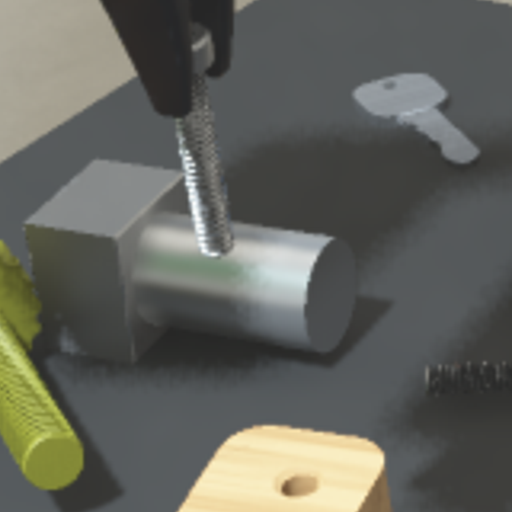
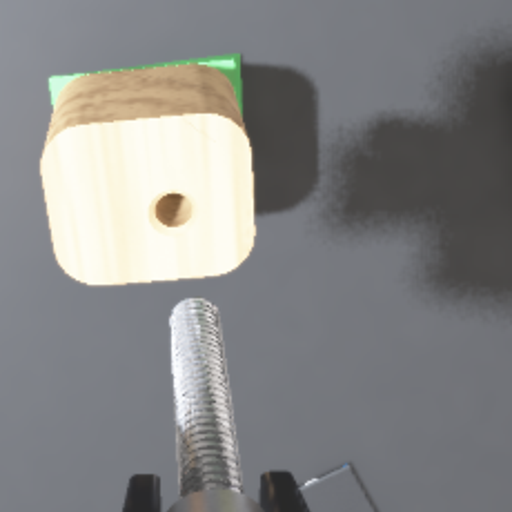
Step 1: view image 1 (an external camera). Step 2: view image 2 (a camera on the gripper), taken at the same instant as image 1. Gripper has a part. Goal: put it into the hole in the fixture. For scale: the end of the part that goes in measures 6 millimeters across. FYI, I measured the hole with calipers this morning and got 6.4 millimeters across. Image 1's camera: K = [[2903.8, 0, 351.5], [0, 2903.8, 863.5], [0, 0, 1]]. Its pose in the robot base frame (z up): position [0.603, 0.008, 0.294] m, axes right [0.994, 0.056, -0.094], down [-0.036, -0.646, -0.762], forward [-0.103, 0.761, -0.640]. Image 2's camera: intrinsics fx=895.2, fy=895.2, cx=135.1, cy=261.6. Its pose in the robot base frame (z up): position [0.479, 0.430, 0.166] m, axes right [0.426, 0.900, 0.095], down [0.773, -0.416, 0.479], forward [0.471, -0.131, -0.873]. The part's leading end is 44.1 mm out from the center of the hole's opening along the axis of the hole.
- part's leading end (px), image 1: x=217, y=247
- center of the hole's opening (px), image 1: x=298, y=481
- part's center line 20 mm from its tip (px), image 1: x=197, y=137
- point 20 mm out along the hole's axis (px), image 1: x=281, y=384
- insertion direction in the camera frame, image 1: [0.13, 0.70, 0.71]
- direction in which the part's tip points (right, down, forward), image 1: [0.12, 0.69, 0.71]
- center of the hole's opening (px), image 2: x=174, y=213
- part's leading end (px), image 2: x=194, y=316
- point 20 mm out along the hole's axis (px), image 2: x=178, y=273
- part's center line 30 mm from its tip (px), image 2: x=212, y=500
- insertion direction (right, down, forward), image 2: [0.00, -0.49, 0.87]
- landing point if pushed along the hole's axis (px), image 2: x=180, y=169
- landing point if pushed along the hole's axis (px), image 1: x=260, y=468

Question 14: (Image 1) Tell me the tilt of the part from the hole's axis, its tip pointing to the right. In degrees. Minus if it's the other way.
-0.7

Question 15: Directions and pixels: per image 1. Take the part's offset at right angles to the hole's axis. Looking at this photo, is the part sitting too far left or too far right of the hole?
It's sitting too far left.

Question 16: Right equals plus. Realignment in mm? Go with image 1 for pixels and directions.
6.0 mm

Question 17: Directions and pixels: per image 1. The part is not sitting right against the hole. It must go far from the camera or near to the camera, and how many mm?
Near to the camera, by 5.3 mm.

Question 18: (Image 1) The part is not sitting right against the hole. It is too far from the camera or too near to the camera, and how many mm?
Too far from the camera, by 5.3 mm.
